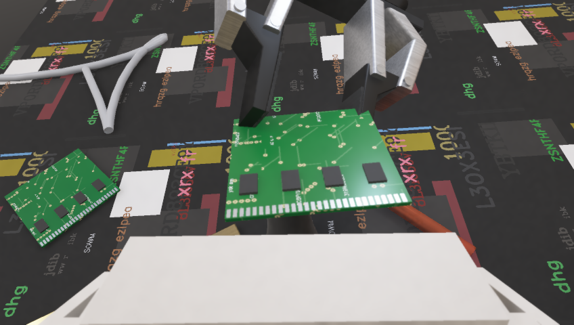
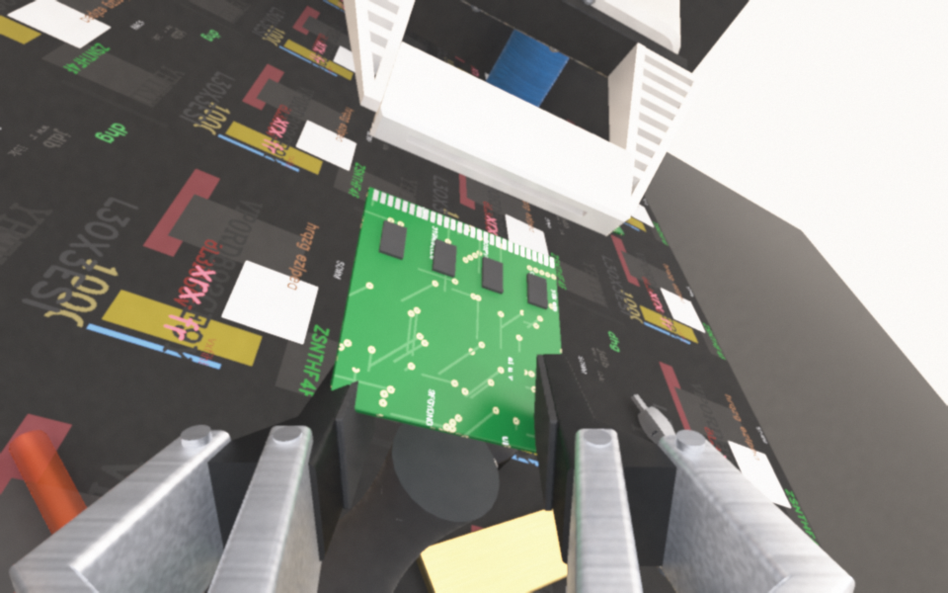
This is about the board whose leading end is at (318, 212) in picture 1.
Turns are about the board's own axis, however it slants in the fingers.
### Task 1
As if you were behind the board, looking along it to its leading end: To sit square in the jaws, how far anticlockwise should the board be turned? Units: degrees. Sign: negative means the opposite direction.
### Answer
29

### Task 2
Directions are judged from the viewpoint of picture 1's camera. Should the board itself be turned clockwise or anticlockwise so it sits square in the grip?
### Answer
Clockwise

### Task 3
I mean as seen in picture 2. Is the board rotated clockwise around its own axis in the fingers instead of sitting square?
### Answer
Yes

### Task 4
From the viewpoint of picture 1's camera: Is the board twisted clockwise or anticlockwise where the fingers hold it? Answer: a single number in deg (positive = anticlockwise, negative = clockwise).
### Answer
29
